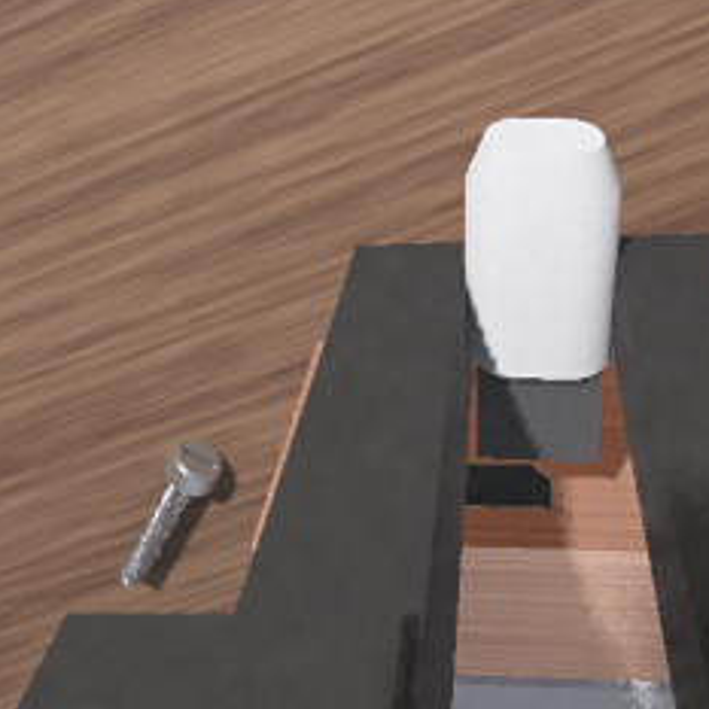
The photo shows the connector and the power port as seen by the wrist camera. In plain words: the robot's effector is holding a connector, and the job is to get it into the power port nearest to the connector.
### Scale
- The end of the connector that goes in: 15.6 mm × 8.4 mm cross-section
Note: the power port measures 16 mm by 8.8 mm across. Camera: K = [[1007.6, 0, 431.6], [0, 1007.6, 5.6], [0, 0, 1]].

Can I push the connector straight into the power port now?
No. Tilt the connector's back end 8° away from the viewer, pivoting on its leading end. Move the connector 6 mm to the left and 4 mm away from the viewer. Then push it straight in.
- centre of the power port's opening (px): x=493, y=484
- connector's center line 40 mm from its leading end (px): x=543, y=172
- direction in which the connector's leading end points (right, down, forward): [0.01, 0.94, 0.34]
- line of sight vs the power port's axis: 53°
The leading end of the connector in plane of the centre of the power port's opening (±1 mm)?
no
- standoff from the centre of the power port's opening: 10 mm
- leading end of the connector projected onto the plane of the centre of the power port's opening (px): x=535, y=506
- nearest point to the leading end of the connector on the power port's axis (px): x=492, y=418
